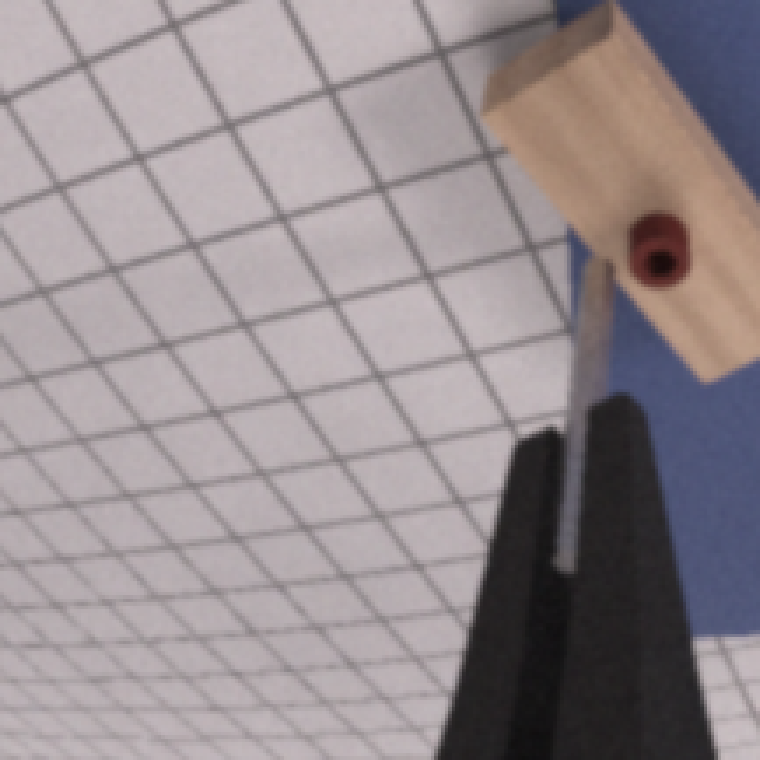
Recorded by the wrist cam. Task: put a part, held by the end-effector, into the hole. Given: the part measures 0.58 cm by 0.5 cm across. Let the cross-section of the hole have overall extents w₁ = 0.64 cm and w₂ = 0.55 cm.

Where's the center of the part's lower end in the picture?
(599, 267)
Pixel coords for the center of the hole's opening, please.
(660, 264)
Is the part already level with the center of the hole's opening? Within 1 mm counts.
yes
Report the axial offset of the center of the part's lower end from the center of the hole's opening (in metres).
0.0003 m
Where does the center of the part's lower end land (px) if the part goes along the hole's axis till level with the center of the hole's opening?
(599, 266)
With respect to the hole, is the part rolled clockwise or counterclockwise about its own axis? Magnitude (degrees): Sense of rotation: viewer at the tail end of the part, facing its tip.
Can't tell exactly from this view: somewhere between 16° clockwise and 15° counterclockwise. A closer look or another angle would help.
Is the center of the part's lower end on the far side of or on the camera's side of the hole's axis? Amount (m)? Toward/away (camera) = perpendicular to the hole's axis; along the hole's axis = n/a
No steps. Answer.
0.0000 m
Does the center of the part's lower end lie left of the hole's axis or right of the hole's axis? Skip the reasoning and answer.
left
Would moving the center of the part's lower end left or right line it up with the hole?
right
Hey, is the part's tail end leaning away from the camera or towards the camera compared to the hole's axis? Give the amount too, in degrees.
away, 1°
